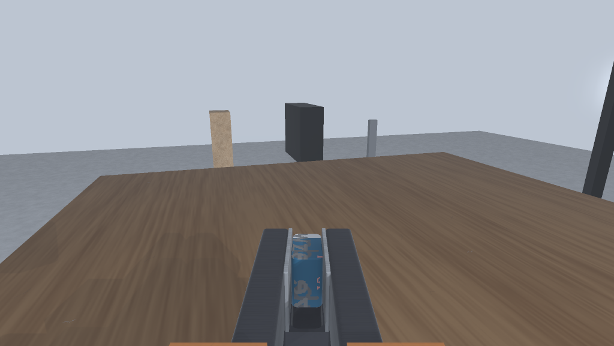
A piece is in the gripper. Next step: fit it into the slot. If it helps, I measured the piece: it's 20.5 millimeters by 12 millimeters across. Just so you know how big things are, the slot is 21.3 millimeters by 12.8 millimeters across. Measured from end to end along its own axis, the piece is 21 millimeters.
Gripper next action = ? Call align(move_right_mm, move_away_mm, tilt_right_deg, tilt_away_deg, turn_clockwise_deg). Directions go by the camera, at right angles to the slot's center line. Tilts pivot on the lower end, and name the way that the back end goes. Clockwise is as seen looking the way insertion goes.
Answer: align(0.0, 0.0, 0, 0, 0)

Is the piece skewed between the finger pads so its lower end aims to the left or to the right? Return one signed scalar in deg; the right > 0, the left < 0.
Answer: 0

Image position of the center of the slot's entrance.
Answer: (306,309)

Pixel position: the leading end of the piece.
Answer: (306,291)

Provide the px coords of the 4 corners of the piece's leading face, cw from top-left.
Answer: (293,276), (320,276), (322,307), (291,307)

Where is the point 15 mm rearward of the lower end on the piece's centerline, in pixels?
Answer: (307,258)

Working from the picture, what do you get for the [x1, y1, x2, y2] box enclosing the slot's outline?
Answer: [290, 294, 323, 328]

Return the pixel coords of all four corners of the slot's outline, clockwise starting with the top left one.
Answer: (292,294), (321,294), (323,328), (290,328)

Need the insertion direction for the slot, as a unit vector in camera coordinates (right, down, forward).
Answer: [0.00, 0.96, 0.27]

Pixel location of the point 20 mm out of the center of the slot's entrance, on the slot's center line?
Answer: (306,268)

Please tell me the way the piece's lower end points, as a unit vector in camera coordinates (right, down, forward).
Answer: [0.00, 0.96, 0.27]

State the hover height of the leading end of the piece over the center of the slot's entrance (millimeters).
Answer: 9

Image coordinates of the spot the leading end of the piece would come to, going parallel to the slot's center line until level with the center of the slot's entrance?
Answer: (306,310)

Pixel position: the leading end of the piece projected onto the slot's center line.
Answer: (306,291)
